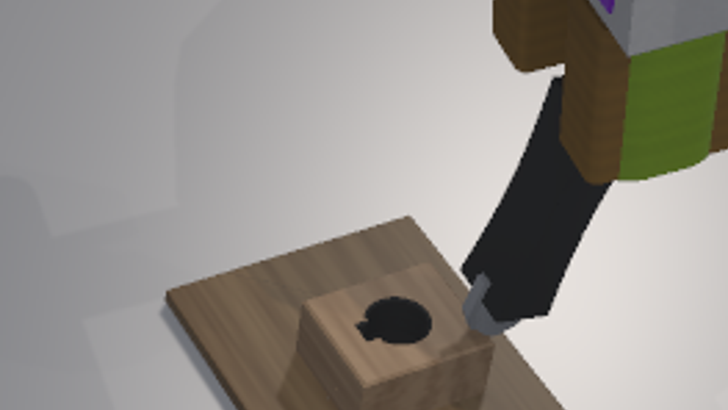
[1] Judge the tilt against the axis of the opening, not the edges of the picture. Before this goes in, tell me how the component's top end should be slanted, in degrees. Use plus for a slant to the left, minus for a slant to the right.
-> +11°

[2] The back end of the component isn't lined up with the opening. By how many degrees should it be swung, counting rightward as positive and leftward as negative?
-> -11°

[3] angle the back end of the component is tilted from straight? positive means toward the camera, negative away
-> -4°

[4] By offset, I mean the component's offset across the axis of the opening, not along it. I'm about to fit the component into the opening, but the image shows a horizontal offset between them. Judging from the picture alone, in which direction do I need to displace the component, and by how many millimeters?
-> Left, 11 mm.

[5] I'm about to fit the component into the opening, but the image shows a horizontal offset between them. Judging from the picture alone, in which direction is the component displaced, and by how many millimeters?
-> Right, 11 mm.
